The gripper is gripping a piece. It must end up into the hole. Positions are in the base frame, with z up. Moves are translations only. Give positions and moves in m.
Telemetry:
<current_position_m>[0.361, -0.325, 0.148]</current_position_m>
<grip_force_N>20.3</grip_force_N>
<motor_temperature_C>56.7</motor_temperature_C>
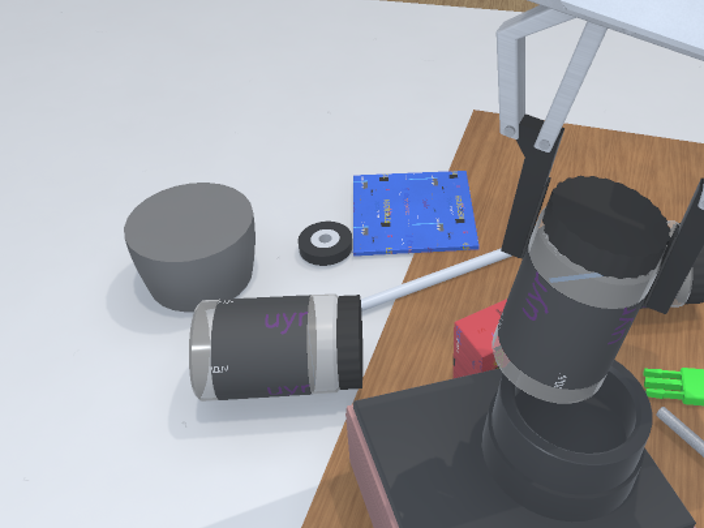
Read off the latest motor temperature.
56.7 C
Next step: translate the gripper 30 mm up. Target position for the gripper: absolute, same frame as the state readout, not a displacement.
[0.361, -0.325, 0.178]
